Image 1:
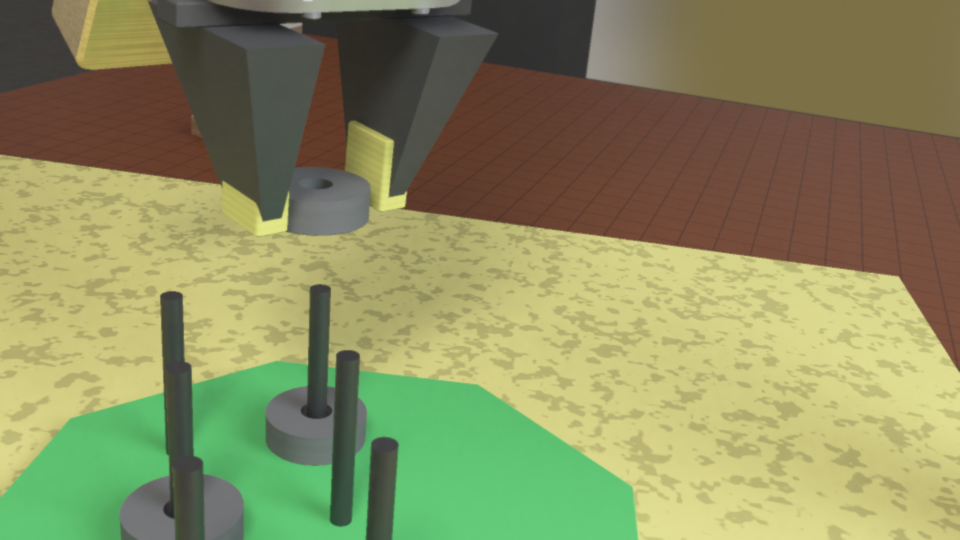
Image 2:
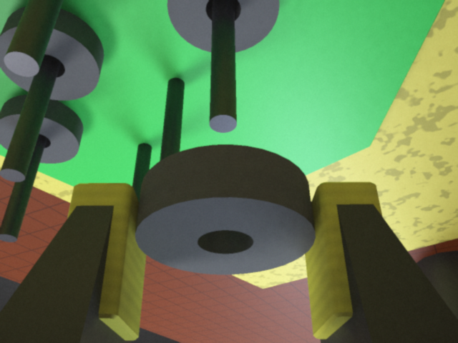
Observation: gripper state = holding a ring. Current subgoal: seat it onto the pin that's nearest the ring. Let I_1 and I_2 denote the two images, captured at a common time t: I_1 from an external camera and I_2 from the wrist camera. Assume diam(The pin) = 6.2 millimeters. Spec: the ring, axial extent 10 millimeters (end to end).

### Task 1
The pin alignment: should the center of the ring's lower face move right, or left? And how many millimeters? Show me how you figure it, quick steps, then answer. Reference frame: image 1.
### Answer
Leading end at (315, 216), pin at (320, 288)
Gap along the axis ≈ 20.9 mm
Pushed straight on, it lands at (313, 282)
Its miss has a component of 7.4 px left
Scale that way ≈ 3.44 px/mm
Offset = 7.4 / 3.44 = 2.2 mm
Answer: Right, 2.2 mm
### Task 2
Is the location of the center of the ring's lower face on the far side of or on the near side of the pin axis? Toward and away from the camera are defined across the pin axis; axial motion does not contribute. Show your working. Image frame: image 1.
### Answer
Image 1: leading end at (315, 216), pin at (320, 288)
Image 2: leading end at (225, 193), pin at (223, 124)
Let g be the gap along the axis, d the offset away from image 1's camera, and s the offset to the right in image 1
s ≈ -2.2 mm
In image 1 it looks 20.7 mm out along the axis: 0.91 g + 0.41 d = 20.7
In image 2 it looks 13.0 mm out along the axis: 0.76 g - 0.54 d + 0.36 s = 13.0
Solving: g = 21.0 mm, d = 4.0 mm
Answer: Far side
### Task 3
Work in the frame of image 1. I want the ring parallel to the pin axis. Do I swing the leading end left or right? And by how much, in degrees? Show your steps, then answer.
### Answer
Leading end at (315, 216)
10 mm back along its center line: (315, 183)
If it were straight, that would be at (315, 183)
The difference has a component of 0.0 px right
At about 3.57 px/mm, that's 0.0 / 3.57 = 0.0 mm
Its tail end leans asin(0.0 / 10) = 0° that way
Answer: 0°
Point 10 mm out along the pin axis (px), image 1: (321, 256)
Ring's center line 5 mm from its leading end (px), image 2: (225, 217)
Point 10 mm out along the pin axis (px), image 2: (223, 160)
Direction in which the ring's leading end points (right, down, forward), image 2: [-0.01, -0.83, 0.56]
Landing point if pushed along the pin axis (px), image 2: (225, 110)
